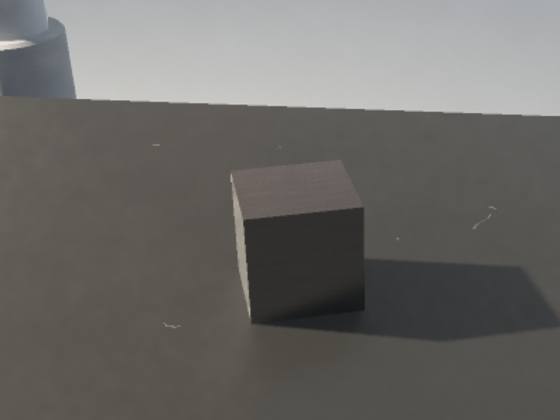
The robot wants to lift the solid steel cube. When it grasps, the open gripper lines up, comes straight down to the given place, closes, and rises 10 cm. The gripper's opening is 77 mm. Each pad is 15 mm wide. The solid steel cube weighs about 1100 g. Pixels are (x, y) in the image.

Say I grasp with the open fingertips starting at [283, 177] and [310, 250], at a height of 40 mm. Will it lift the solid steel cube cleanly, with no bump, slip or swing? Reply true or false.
true
